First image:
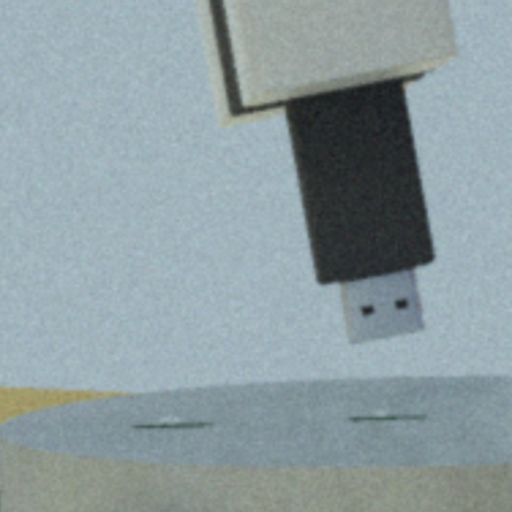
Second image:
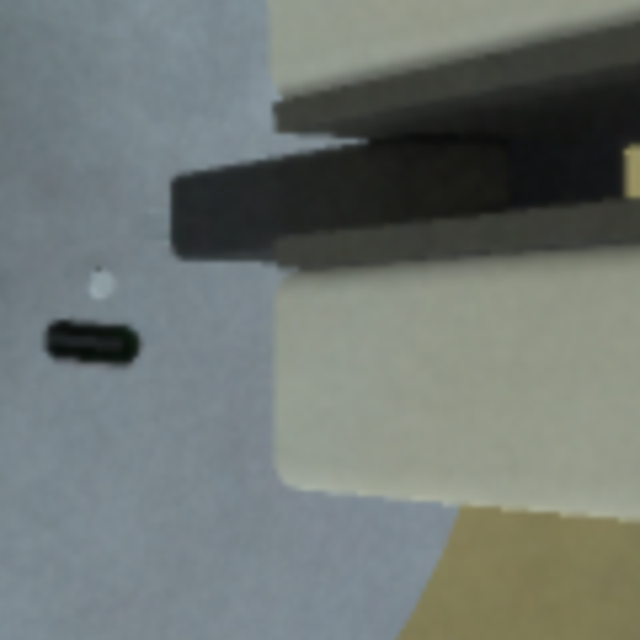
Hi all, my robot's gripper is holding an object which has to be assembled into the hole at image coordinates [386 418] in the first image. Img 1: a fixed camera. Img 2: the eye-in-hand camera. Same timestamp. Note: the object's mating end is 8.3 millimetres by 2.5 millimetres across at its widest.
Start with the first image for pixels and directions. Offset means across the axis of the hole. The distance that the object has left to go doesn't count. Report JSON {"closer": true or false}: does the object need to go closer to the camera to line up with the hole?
{"closer": true}
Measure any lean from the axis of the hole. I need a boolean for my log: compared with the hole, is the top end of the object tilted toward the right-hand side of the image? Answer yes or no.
no
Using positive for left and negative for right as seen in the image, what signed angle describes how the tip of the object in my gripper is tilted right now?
-10°
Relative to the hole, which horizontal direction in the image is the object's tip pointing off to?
Right
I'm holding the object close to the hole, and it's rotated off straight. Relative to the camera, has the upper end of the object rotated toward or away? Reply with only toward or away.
away
